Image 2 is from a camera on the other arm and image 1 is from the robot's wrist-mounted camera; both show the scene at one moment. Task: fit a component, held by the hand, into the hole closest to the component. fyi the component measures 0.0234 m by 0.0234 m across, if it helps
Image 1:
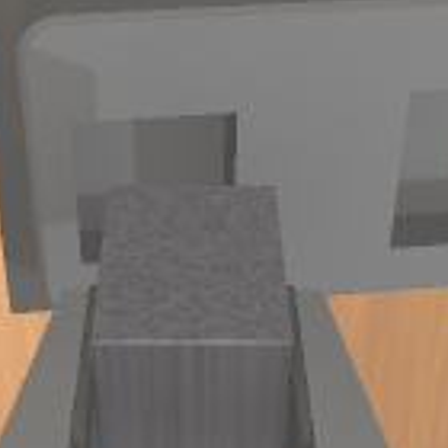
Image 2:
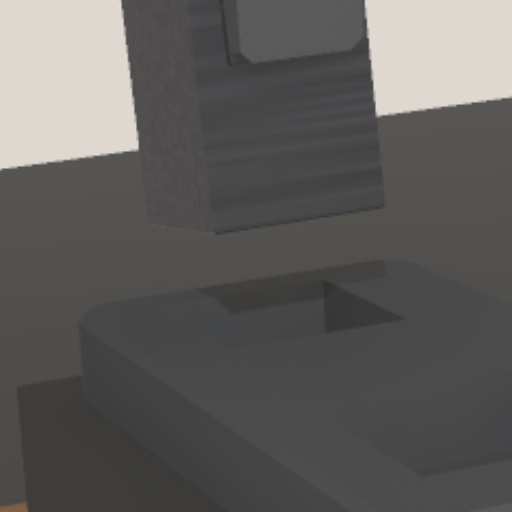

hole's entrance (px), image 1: (156,191)
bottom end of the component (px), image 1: (192,254)
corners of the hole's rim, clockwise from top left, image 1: (70,122), (237,112), (233,253), (81,264)
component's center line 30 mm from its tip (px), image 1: (192,384)
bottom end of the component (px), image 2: (264,217)
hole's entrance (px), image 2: (278,312)
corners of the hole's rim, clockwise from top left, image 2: (157,306), (323,279), (405,319), (229,349)
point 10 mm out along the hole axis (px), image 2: (275,239)
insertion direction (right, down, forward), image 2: [0.06, 0.95, 0.31]
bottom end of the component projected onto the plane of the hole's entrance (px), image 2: (269,322)
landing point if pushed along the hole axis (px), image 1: (179,206)
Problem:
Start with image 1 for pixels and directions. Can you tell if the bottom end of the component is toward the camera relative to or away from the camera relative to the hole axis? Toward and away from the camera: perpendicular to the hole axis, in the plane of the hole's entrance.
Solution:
away
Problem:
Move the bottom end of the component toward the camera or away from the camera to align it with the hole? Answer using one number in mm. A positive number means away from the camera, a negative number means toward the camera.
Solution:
-4
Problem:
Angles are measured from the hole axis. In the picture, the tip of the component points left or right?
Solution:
right
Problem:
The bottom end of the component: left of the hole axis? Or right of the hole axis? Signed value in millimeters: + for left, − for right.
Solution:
-3
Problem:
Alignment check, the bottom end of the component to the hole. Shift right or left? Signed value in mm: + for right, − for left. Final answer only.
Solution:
-3
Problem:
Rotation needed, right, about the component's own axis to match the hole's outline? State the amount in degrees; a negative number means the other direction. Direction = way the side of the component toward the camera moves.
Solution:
0
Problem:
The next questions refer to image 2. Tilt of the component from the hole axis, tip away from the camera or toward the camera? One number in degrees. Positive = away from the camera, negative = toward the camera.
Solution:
-7
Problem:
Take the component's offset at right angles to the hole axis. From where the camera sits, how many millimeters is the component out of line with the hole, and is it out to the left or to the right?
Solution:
1 mm, to the left
